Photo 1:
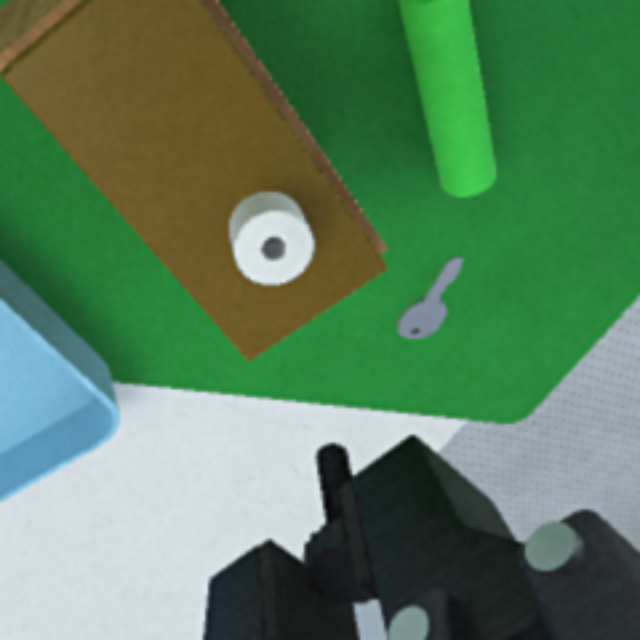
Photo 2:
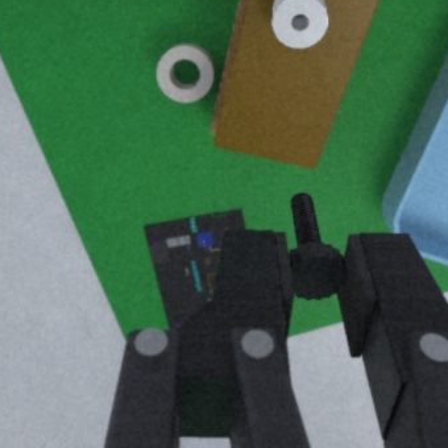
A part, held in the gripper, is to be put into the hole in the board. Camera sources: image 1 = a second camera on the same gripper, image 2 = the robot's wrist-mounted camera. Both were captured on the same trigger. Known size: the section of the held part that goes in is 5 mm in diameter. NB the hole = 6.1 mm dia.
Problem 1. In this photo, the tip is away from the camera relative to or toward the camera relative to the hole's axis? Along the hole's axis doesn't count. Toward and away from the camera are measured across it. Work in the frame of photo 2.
Away

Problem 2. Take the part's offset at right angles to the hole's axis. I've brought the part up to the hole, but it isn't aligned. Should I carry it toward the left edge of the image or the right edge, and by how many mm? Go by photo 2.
The right edge, 2.6 mm

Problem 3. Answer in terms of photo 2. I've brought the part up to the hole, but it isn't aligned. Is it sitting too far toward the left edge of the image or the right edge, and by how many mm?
The left edge, 2.6 mm
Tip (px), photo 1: x=331, y=455
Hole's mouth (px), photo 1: x=274, y=249
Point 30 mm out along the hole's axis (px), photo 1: x=293, y=304
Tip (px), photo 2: x=301, y=200
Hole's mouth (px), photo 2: x=300, y=23
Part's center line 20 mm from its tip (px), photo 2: x=313, y=269
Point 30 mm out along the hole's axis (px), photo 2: x=302, y=57
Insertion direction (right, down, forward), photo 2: [0.09, -0.53, 0.85]
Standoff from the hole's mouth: 90.0 mm
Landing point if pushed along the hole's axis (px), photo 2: x=293, y=42
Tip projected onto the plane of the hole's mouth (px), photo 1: x=256, y=225
